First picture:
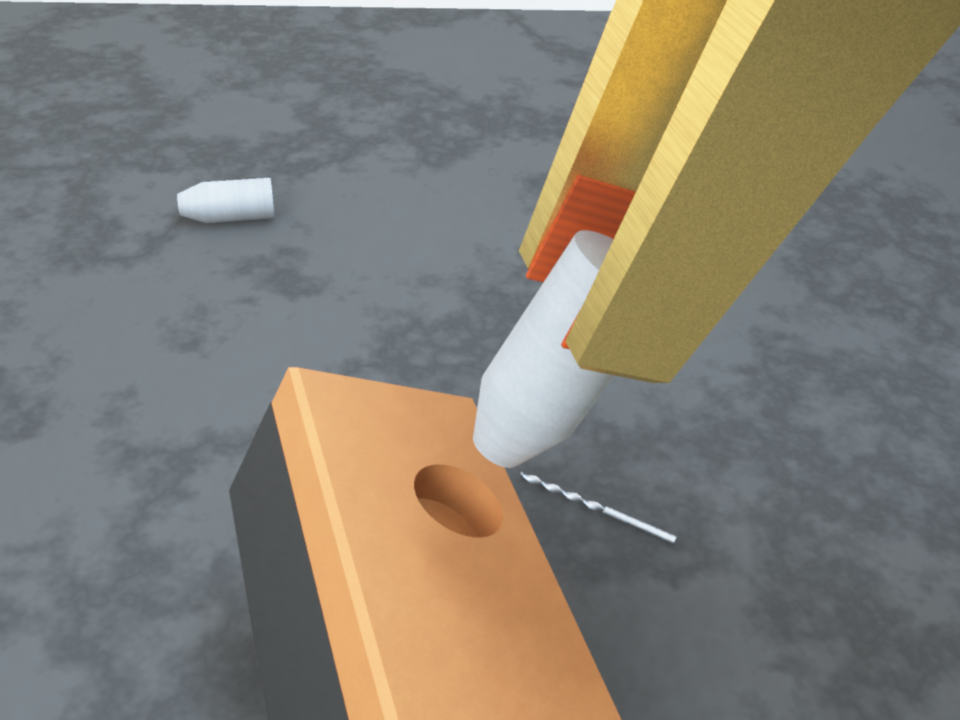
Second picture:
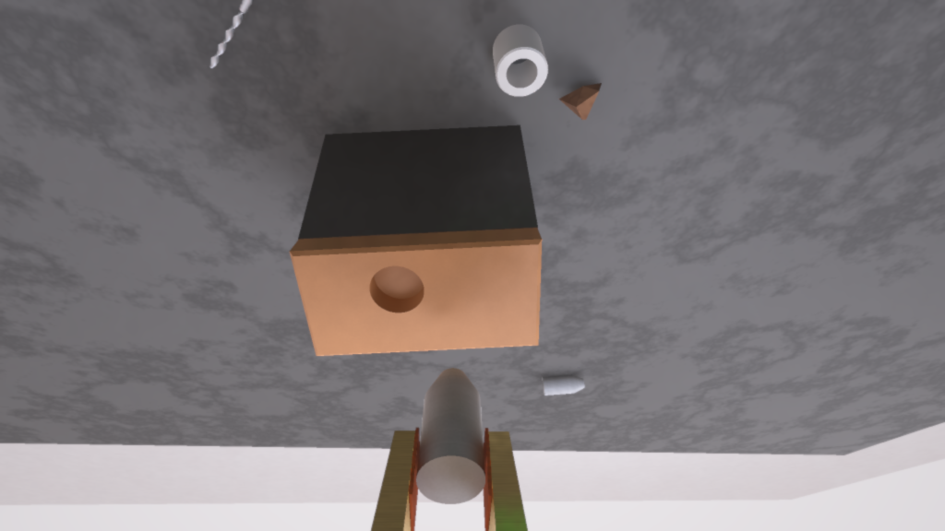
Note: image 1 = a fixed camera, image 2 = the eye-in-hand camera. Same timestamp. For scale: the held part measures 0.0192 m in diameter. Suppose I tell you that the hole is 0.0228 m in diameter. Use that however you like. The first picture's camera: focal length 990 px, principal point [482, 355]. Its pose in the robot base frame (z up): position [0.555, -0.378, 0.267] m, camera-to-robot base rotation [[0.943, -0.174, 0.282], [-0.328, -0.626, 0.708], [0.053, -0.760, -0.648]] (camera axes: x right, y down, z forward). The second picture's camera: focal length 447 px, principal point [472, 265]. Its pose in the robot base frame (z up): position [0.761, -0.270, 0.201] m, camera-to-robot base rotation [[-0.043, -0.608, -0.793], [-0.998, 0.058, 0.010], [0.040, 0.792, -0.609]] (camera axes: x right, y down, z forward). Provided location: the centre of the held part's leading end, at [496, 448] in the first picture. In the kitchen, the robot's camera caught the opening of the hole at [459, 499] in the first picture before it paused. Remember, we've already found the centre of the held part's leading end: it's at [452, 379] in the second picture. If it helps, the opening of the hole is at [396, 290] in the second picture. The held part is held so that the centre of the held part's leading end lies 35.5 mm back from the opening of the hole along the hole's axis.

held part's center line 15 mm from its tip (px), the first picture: [537, 389]
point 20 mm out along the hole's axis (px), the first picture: [498, 437]
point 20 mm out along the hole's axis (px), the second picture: [390, 317]
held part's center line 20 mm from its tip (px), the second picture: [452, 419]
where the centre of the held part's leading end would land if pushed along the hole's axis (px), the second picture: [454, 323]
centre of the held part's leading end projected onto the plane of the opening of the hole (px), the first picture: [417, 573]
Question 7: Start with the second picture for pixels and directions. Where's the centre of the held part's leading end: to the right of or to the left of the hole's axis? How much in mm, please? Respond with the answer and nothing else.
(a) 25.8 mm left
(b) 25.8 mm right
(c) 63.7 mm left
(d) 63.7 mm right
b
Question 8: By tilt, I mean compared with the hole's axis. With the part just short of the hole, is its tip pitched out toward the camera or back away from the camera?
Back away from the camera
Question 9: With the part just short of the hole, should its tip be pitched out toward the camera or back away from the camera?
Out toward the camera
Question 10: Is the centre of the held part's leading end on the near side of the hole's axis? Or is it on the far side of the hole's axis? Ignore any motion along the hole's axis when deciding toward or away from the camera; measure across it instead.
far side
